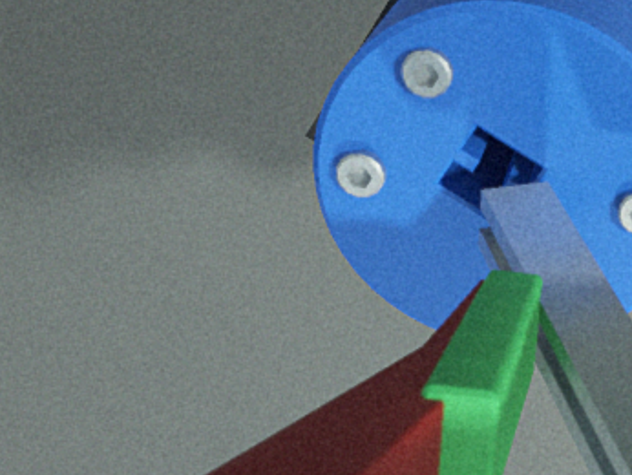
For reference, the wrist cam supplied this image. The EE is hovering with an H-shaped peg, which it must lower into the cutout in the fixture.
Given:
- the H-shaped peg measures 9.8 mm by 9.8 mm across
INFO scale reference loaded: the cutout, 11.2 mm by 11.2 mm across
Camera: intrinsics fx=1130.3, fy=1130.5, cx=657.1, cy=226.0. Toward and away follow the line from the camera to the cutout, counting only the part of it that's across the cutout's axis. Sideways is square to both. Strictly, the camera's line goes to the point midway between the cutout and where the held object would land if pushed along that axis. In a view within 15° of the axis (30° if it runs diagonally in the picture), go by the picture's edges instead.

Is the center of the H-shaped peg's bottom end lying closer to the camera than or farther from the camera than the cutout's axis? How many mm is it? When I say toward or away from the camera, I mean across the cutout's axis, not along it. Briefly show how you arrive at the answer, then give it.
Leading end at (512, 213), cutout at (489, 177)
Gap along the axis ≈ 3.0 mm
Pushed straight in, it lands at (515, 204)
Its miss has a component of 17.0 px farther from the camera
Scale that way ≈ 6.09 px/mm
Offset = 17.0 / 6.09 = 2.8 mm
=> farther, 2.8 mm

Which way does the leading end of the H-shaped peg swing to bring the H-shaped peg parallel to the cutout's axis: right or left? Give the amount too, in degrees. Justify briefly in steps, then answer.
Leading end at (512, 213)
30 mm back along its center line: (588, 351)
If it were straight, that would be at (477, 326)
The difference has a component of 114.5 px right
At about 8.13 px/mm, that's 114.5 / 8.13 = 14.1 mm
Its tail end leans asin(14.1 / 30) = 28° that way, so its leading end points left
=> right, 28°

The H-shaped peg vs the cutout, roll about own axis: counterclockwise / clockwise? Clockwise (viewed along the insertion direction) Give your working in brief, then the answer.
Across its leading end, its midline runs from (479, 218) to (544, 209)
Matched to the cutout, that would run from (484, 204) to (539, 223)
So it's rolled about 29° counterclockwise
=> counterclockwise

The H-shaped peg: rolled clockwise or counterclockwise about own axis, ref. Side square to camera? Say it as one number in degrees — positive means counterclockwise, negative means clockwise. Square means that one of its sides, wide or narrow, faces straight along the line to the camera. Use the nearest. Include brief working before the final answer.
Across its leading end, its midline runs from (479, 218) to (544, 209)
Square to the camera, that would run from (482, 230) to (542, 197)
So it's rolled about 27° clockwise
=> -27

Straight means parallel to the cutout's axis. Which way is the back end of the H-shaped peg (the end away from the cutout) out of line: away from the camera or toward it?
Away from the camera

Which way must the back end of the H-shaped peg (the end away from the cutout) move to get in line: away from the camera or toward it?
Toward it

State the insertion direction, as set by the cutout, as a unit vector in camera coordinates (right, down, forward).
[0.03, -0.46, 0.89]

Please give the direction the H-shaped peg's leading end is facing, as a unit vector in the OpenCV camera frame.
[-0.41, -0.58, 0.70]

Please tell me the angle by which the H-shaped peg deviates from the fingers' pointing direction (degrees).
36°

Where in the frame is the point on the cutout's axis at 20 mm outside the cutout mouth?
(464, 243)

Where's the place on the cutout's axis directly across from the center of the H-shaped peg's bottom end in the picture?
(486, 186)

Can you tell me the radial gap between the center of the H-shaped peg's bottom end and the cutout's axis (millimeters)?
5.6 mm
